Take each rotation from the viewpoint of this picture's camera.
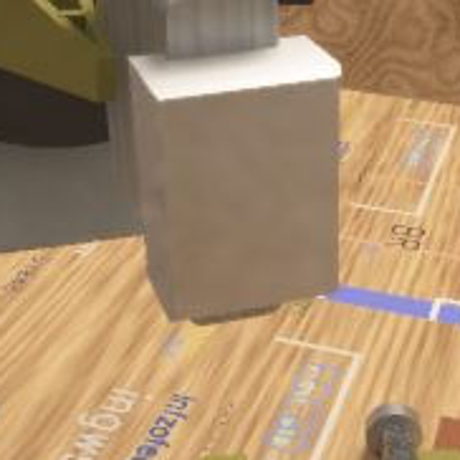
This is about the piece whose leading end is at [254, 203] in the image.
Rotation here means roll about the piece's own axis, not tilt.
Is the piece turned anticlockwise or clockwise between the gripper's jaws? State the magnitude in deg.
anticlockwise, 5°
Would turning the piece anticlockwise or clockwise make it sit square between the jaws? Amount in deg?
clockwise, 5°
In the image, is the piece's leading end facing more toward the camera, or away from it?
toward
